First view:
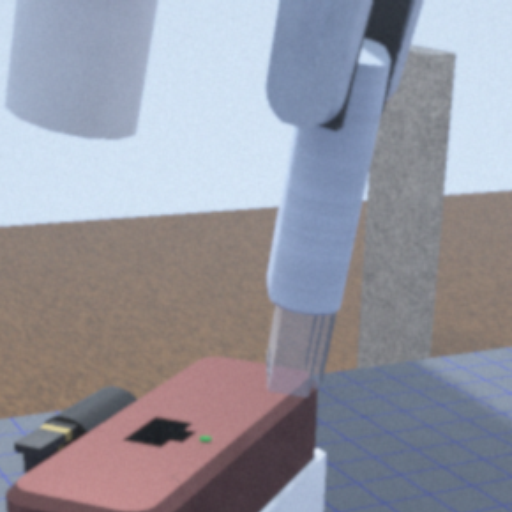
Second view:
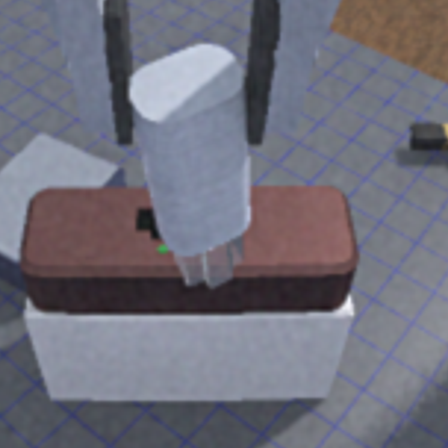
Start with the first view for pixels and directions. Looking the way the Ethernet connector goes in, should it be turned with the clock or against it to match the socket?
With it
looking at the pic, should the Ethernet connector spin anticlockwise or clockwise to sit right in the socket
clockwise
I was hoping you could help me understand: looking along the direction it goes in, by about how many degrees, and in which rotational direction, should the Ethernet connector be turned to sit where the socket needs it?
24.6° clockwise
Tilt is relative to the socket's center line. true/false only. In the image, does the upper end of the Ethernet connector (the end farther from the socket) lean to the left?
false
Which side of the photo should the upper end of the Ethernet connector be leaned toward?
The left.
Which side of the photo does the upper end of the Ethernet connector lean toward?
The right.
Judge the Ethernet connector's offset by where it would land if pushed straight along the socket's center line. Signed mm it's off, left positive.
-21.0 mm
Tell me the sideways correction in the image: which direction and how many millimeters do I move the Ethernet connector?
Left, 21.0 mm
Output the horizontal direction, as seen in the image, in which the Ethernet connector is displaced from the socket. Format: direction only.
right
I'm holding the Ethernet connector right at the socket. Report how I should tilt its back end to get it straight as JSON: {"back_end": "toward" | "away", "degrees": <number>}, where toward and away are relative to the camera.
{"back_end": "away", "degrees": 8.6}
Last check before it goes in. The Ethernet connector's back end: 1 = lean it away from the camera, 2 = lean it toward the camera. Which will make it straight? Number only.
1
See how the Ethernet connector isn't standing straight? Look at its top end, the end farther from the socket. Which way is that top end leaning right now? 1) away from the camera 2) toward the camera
2
